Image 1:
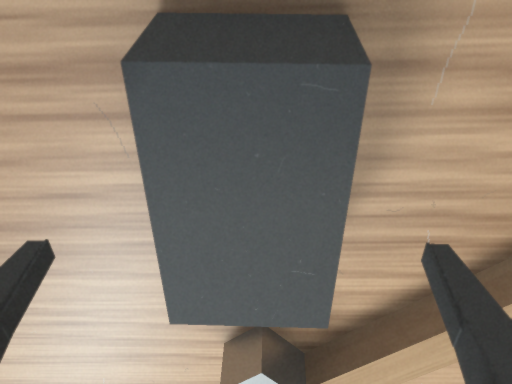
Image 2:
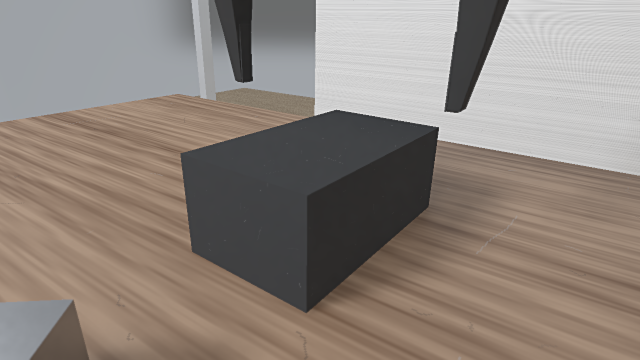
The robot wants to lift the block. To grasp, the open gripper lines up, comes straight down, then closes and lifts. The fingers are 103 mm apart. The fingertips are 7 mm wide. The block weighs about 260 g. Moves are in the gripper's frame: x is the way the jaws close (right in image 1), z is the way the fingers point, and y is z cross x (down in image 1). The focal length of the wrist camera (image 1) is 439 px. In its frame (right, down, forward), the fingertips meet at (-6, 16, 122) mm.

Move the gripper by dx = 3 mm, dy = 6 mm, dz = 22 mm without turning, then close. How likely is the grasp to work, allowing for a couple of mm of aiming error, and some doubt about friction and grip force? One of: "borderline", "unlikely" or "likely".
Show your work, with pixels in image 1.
Open fingertips: (94, 215) and (411, 217)
Their height above the table: 41 mm
Way in: clear.
The fingers overlap it by 3 mm from their tips.
Width at the pads: 61 mm
Once gripped, the pads press on it head-on.
Weight: about 260 g
Center of mass: (250, 184), 2 mm horizontally from the middle of where it's gripped
The pads can hold that.
Answer: likely

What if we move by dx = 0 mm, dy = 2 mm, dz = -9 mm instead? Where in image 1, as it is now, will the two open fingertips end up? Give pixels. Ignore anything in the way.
(41, 277) and (430, 281)

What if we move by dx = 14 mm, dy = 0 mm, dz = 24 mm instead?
(124, 195) and (447, 197)

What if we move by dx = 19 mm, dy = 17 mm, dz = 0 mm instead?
(132, 290) and (477, 294)
